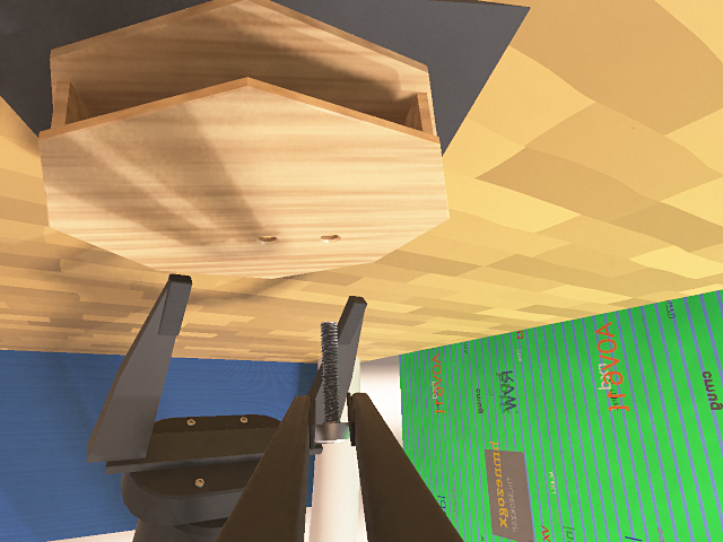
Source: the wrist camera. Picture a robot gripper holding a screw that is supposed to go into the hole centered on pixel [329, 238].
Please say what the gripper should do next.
Tilt the screw's rear end 2° right, pivoting on its tip. Shift the screw 2.6 mm right and 9.2 mm farther from the camera. Then guide it straight in.
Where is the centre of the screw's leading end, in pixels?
x=328, y=322
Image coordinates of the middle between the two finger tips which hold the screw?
x=331, y=404
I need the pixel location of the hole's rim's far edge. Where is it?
x=329, y=242
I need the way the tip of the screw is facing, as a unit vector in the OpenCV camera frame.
[-0.05, -0.95, 0.30]
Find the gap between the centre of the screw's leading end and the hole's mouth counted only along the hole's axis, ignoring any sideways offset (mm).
34.4
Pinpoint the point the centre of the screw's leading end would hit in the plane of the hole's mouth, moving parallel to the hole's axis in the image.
x=322, y=230
